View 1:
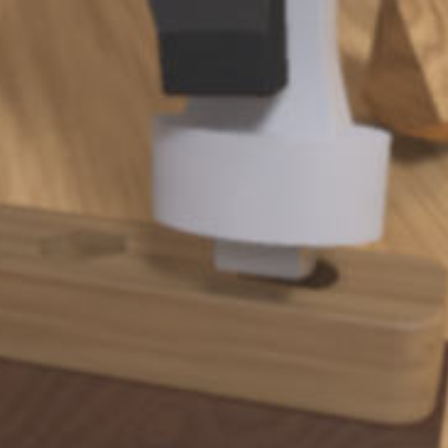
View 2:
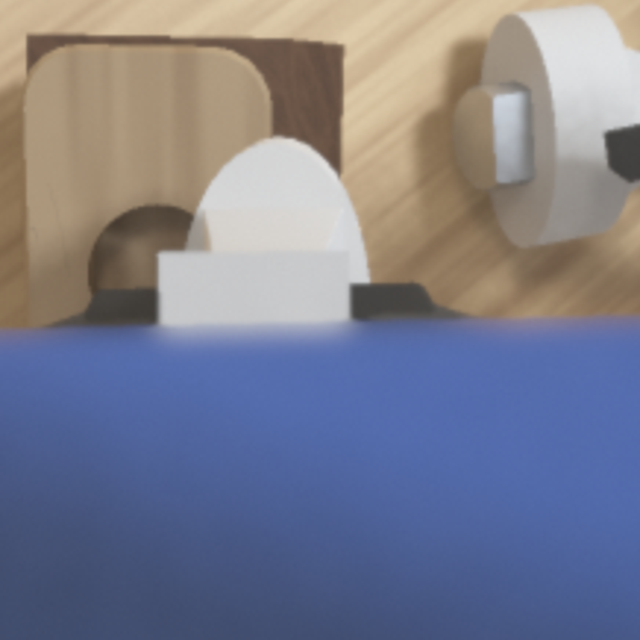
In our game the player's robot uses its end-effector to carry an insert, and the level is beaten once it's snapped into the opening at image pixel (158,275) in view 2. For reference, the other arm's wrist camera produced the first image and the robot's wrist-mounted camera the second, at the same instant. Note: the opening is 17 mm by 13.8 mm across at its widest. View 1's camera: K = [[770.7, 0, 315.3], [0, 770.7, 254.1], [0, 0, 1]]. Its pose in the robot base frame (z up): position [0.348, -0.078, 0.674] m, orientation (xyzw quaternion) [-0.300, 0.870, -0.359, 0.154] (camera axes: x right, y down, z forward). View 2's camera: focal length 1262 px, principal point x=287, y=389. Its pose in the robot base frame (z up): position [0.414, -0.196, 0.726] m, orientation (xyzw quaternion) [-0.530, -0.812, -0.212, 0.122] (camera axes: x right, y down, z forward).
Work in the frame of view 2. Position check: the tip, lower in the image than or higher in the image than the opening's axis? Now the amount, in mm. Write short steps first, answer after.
Tip at x=283, y=284, opening at x=158, y=275
Gap along the axis ≈ 7.0 mm
Pushed straight in, it lands at x=281, y=275
Its miss has a component of 0.5 px toward the bottom of the picture
Scale that way ≈ 8.29 px/mm
Offset = 0.5 / 8.29 = 0.1 mm
=> Lower, 0.1 mm

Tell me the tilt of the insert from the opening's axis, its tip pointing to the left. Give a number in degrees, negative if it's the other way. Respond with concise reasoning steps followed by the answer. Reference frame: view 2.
Tip at x=283, y=284
20 mm back along its center line: x=275, y=315
If it were straight, that would be at x=287, y=314
The difference has a component of 12.1 px to the left
At about 10.02 px/mm, that's 12.1 / 10.02 = 1.2 mm
Its rear end leans asin(1.2 / 20) = 3° that way, so its tip points to the right
=> -3
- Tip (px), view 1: x=264, y=265
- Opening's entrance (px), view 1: x=288, y=272
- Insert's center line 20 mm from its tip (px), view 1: x=269, y=129
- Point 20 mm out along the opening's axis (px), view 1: x=292, y=156
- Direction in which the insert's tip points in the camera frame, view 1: [-0.05, 0.95, 0.31]
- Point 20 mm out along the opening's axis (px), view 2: x=145, y=303
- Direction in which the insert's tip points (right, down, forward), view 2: [0.03, -0.23, 0.97]
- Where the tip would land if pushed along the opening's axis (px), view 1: x=263, y=309
